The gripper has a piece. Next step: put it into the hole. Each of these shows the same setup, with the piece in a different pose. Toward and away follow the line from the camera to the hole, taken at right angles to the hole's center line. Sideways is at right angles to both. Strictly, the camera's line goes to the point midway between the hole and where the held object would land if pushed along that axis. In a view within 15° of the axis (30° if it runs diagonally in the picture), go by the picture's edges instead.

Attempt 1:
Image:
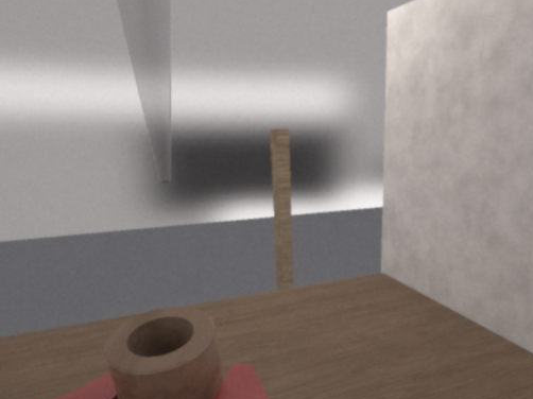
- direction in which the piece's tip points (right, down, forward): [-0.03, 0.92, 0.39]

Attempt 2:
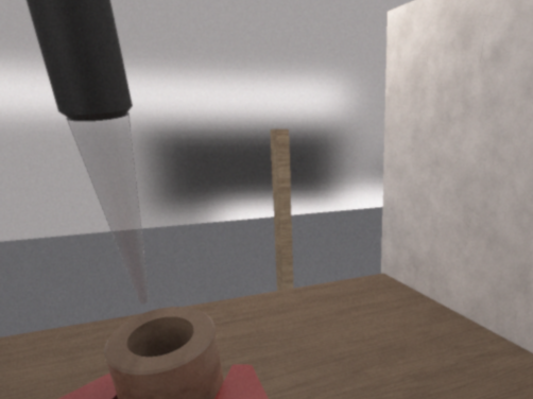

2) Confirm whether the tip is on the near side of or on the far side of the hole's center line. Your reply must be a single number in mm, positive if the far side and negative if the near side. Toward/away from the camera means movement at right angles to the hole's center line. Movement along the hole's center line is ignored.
0.7
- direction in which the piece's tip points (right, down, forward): [0.00, 0.89, 0.47]

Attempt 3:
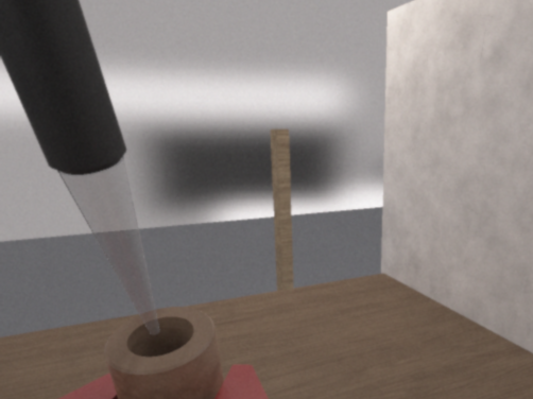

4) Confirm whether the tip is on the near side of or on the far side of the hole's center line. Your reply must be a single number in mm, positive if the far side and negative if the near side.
-2.6
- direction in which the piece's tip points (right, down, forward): [0.02, 0.81, 0.58]

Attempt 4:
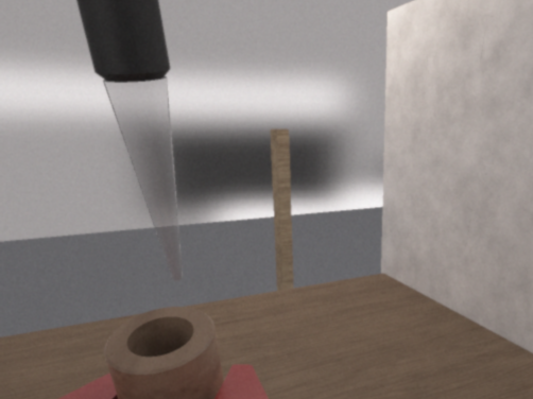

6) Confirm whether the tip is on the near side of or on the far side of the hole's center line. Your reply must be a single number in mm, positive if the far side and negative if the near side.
-2.5
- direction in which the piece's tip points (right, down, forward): [0.01, 0.88, 0.47]
